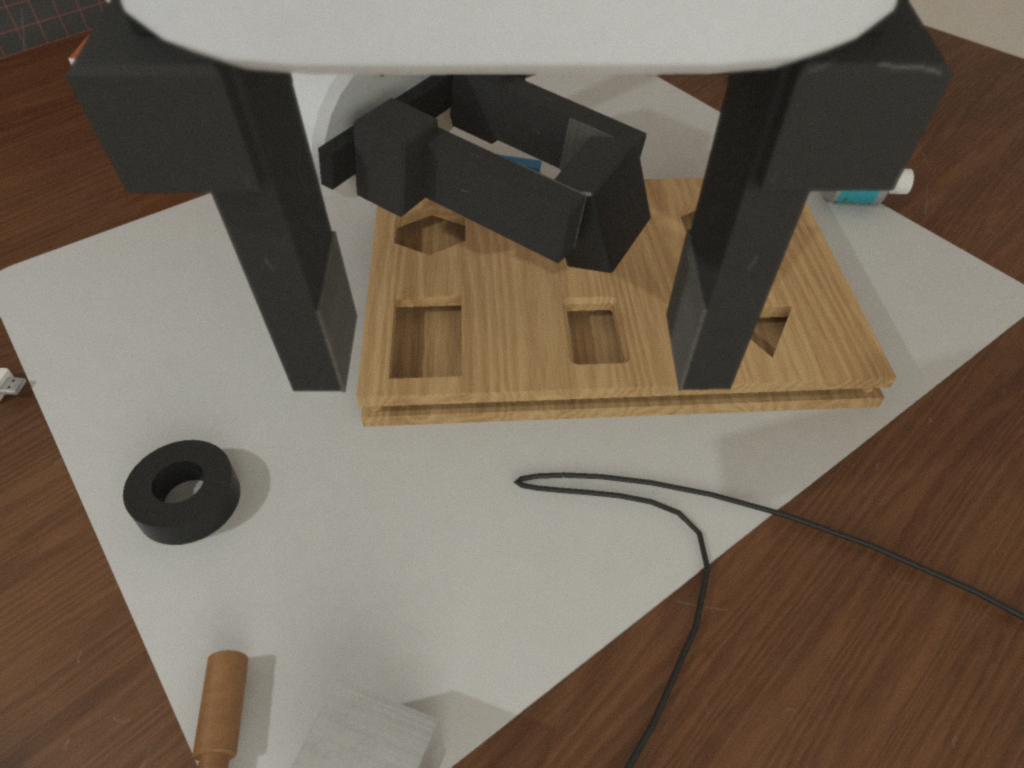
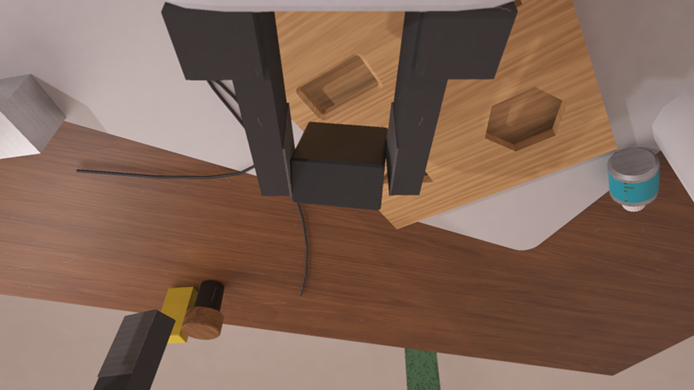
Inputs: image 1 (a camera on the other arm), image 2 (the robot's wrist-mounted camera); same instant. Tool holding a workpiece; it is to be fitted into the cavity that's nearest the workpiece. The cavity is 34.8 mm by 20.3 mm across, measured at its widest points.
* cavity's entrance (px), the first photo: (594, 329)
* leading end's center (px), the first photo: (609, 242)
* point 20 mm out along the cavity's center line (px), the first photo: (599, 292)
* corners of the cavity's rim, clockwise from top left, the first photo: (566, 300), (613, 299), (625, 359), (574, 361)
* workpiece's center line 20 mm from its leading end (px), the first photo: (599, 197)
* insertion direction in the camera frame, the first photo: [-0.01, 0.65, 0.76]
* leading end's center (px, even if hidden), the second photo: (347, 144)
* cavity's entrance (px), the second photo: (339, 88)
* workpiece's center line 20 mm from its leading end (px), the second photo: (341, 167)
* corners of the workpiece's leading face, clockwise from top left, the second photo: (309, 122), (386, 128), (383, 165), (310, 159)
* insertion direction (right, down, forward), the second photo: [0.03, -0.74, 0.67]
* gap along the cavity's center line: 41 mm
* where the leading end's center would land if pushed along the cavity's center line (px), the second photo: (349, 88)
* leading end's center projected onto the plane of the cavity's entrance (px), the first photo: (599, 321)

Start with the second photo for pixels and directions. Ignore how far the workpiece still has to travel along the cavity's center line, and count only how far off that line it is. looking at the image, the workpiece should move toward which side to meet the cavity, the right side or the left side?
the left side

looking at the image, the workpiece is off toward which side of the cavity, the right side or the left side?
the right side

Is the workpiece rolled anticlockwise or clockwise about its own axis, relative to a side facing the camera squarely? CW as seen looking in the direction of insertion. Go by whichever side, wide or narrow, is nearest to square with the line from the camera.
anticlockwise

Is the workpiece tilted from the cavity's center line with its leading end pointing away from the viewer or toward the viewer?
away

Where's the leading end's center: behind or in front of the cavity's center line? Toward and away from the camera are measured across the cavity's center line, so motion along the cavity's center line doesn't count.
in front

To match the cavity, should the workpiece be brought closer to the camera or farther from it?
Farther

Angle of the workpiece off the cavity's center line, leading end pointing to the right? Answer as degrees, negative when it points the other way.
+6.2

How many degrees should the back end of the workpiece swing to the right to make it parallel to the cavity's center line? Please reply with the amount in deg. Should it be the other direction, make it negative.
+6.2

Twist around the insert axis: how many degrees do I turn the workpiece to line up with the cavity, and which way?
34.6°, counterclockwise

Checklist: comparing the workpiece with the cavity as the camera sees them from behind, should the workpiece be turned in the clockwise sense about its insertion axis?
No

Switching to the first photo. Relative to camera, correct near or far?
Near

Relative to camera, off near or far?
Far
